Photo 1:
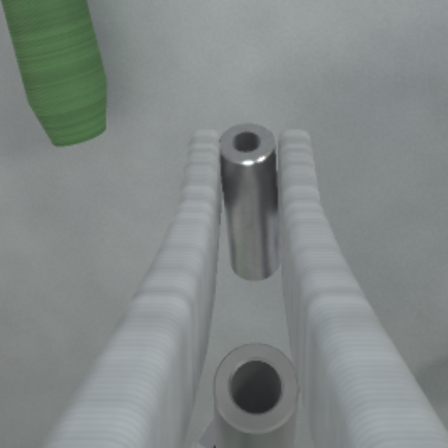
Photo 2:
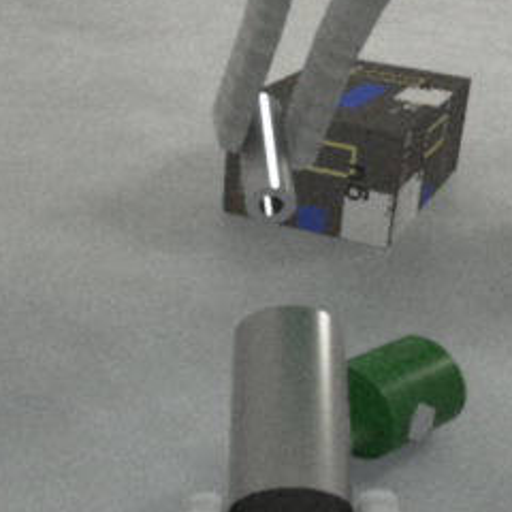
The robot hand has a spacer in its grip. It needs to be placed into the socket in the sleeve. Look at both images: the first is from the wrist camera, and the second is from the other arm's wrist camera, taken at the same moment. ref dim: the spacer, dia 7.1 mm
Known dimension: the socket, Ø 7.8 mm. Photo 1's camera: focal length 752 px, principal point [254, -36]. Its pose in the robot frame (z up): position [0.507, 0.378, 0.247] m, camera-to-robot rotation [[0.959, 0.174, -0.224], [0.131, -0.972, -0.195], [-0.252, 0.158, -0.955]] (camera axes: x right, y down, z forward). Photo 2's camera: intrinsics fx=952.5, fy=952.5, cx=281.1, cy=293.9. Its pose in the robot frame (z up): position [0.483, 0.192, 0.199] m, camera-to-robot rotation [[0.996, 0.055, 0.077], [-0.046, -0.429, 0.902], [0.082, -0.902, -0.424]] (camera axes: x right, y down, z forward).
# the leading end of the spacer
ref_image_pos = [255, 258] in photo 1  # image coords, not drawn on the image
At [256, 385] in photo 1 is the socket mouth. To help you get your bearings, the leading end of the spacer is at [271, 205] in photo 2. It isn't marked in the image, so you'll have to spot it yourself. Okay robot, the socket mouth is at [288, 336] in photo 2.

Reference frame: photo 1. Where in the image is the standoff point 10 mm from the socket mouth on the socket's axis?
[256, 353]
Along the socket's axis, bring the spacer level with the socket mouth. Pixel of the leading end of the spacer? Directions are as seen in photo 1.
[254, 351]
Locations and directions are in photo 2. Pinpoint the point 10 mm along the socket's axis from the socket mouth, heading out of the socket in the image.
[287, 272]
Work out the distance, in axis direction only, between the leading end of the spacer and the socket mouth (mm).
26.1
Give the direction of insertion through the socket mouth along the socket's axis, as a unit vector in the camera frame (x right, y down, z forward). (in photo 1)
[-0.01, 0.80, 0.60]
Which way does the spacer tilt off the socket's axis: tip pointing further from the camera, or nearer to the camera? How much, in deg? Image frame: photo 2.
4° nearer
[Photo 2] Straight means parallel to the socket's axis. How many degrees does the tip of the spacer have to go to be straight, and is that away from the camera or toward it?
4°, away from the camera
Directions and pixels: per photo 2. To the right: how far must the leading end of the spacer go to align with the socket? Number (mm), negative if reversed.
+2.2
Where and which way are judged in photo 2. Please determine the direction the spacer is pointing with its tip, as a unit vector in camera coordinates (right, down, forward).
[0.10, 0.73, -0.68]
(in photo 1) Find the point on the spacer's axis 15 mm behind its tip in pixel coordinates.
[249, 181]
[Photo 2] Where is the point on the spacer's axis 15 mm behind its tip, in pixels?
[262, 139]
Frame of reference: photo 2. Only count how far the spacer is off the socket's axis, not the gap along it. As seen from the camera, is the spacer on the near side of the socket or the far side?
far
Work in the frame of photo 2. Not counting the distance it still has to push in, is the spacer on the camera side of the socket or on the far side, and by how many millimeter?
On the far side, 4.6 mm.
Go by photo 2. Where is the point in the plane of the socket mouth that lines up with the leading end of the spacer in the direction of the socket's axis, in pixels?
[270, 358]
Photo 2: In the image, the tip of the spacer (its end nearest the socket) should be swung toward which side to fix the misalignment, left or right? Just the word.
left
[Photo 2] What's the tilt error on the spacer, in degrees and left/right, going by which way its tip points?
5° right
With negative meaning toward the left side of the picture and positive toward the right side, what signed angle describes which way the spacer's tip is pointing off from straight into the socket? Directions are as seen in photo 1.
+3°
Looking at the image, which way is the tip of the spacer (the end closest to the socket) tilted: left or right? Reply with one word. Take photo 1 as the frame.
right
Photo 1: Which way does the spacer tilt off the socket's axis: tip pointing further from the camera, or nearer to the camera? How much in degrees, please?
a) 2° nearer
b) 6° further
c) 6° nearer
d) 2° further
c
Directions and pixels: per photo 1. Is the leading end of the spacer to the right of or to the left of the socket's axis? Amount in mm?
0.4 mm left
